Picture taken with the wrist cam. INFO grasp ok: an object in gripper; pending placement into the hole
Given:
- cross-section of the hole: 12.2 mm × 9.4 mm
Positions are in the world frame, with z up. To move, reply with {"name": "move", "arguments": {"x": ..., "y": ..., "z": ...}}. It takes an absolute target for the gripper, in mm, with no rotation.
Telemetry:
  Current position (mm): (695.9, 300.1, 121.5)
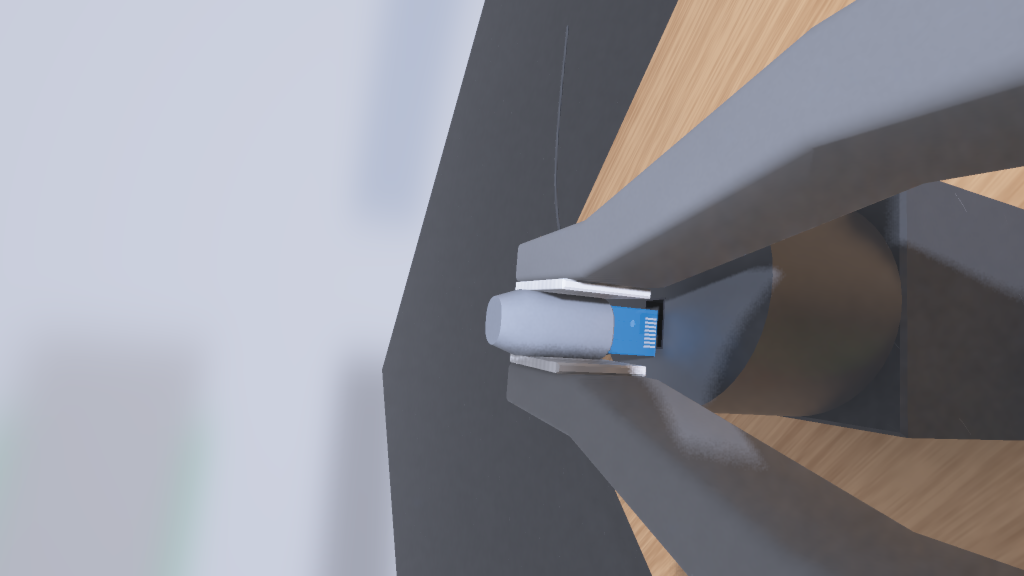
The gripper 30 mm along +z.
{"name": "move", "arguments": {"x": 695.9, "y": 300.1, "z": 151.5}}
